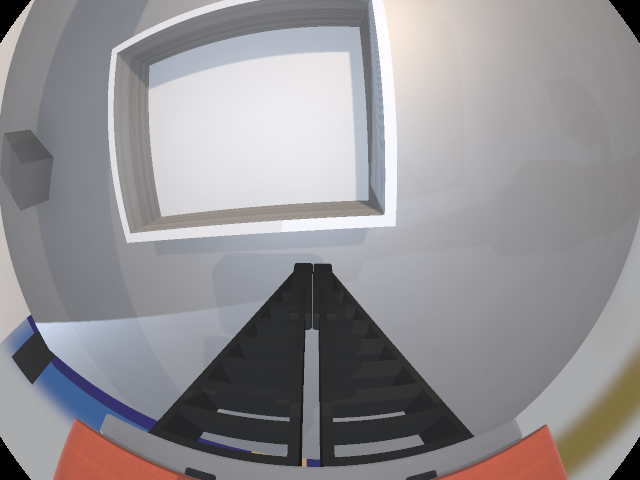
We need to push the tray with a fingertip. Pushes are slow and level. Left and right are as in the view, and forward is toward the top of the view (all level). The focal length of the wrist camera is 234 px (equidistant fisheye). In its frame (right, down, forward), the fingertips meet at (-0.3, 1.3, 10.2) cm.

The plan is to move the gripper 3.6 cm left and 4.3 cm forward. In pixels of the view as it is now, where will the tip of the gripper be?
(223, 174)

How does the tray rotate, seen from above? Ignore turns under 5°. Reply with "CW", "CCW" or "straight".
CW
